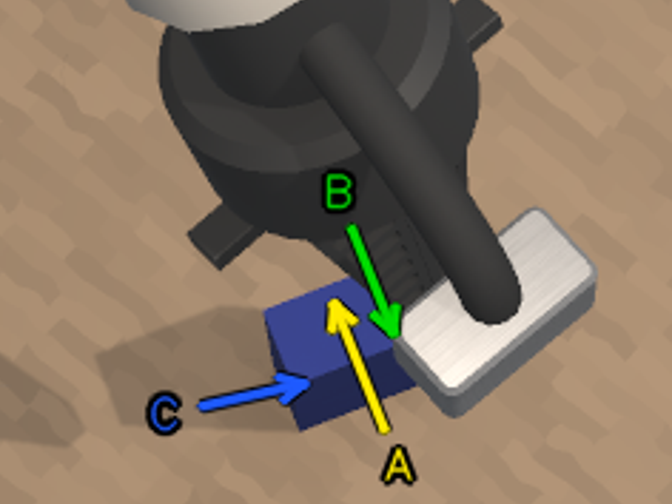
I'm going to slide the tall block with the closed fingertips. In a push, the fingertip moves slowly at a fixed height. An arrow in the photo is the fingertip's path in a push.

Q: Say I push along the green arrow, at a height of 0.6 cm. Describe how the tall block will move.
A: It slides, and turns clockwise by about 20° (seen from above).

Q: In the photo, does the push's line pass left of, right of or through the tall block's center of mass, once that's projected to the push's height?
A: Right of it

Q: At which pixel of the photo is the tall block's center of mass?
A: [345, 350]

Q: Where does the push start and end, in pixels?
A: From [351, 228] to [393, 332]
